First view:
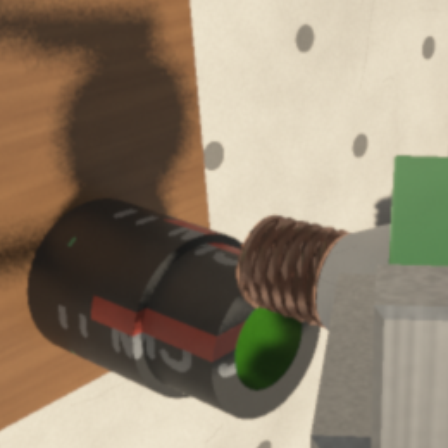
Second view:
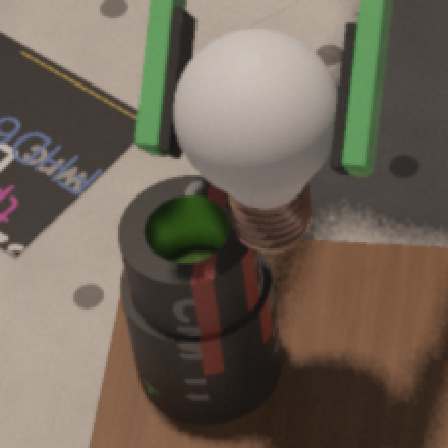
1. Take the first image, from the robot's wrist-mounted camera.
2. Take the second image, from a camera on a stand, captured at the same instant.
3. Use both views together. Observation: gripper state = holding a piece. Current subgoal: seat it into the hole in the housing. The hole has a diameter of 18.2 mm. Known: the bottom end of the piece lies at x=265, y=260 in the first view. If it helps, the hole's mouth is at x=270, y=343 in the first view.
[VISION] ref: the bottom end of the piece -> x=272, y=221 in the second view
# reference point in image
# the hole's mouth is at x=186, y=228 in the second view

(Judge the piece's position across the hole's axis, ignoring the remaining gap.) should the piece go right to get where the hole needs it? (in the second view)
no
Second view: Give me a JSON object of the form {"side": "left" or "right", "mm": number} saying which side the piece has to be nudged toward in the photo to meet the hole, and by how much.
{"side": "left", "mm": 18.0}
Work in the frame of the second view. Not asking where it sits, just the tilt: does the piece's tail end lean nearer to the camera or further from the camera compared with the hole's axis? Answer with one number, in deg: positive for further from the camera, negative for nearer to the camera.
-4
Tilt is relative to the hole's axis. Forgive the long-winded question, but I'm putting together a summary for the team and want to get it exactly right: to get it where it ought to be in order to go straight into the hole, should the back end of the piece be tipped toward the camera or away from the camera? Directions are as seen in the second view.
Away
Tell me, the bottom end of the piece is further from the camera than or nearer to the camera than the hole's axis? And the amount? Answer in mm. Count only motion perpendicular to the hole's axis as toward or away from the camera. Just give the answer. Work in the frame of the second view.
nearer, 2.9 mm
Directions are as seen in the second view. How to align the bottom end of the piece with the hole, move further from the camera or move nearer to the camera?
further
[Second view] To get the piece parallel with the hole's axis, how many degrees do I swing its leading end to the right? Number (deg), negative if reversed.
-1
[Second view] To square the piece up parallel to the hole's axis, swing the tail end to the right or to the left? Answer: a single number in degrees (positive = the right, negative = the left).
1
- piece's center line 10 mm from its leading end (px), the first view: x=312, y=272
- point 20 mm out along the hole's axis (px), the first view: x=355, y=377
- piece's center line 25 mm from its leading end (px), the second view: x=262, y=149
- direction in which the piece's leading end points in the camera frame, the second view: [0.07, 0.46, 0.88]
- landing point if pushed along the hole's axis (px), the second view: x=273, y=227
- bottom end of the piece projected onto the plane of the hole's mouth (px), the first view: x=257, y=257
